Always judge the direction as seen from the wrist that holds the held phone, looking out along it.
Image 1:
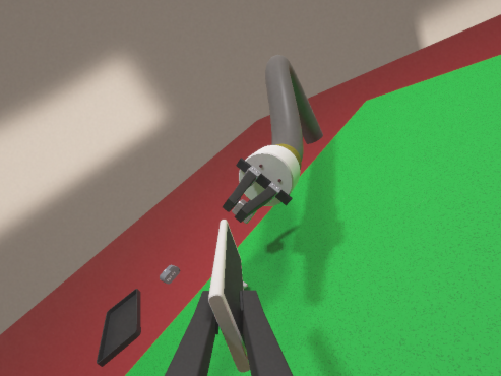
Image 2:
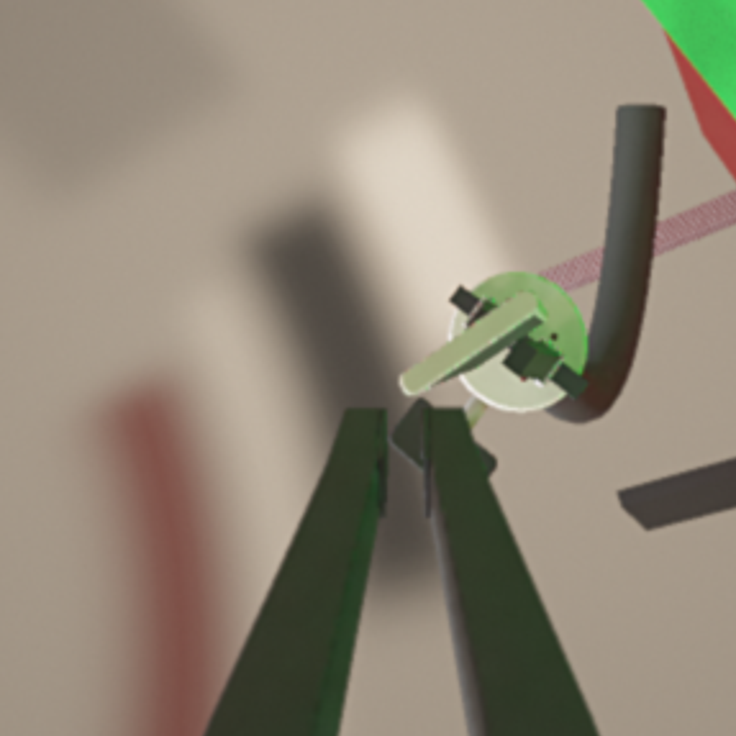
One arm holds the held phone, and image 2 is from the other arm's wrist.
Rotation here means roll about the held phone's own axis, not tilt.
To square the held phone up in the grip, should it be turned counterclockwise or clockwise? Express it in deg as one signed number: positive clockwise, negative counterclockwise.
18.5

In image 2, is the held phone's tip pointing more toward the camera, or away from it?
Toward
